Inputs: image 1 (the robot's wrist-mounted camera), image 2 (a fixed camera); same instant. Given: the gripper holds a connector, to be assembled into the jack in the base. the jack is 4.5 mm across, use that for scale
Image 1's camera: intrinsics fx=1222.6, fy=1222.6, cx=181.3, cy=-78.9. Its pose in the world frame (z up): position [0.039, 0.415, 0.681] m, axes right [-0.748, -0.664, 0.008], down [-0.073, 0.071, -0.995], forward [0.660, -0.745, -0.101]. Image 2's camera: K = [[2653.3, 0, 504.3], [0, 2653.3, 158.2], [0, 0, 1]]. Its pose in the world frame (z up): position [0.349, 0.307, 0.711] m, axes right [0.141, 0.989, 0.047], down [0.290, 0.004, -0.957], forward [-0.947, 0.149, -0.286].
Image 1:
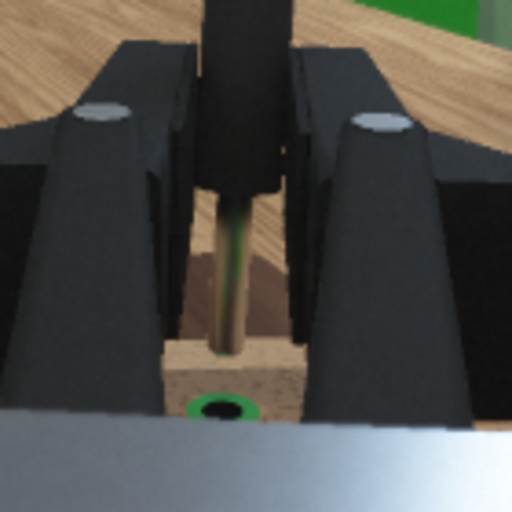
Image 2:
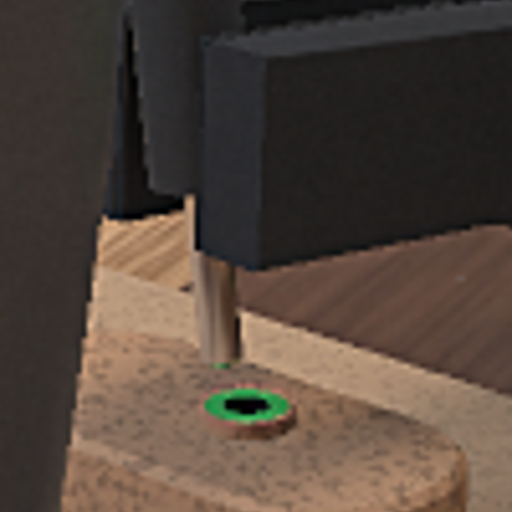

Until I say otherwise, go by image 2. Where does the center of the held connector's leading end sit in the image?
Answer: (222, 362)
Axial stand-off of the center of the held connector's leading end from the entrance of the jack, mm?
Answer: 5.0 mm
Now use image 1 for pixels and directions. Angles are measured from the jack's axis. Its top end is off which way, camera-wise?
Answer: Away from the camera.
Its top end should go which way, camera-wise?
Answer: Toward the camera.
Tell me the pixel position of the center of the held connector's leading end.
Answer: (224, 352)
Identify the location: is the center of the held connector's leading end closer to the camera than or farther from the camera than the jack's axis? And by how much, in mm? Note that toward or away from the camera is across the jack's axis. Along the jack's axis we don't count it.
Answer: Farther, 3.0 mm
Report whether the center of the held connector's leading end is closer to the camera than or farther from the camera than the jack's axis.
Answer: Farther
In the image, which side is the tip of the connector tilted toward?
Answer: Left
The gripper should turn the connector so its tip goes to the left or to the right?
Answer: So the tip goes to the right.
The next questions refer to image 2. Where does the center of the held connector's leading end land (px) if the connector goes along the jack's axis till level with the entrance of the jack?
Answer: (221, 413)
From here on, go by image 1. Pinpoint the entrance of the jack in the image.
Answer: (222, 411)
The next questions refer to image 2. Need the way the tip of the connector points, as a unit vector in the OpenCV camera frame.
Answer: [0.06, 0.95, 0.32]
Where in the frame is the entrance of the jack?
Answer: (246, 405)
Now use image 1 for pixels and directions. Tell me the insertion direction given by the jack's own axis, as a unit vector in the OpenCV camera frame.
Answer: [-0.01, 0.99, 0.10]
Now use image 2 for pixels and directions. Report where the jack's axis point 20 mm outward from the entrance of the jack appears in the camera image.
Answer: (250, 202)
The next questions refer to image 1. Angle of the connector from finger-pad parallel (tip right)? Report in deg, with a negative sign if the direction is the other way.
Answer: -2
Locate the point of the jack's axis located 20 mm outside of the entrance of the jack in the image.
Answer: (224, 227)
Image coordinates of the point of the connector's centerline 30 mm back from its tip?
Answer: (243, 74)
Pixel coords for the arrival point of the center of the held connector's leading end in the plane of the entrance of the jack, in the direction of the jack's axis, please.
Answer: (224, 397)
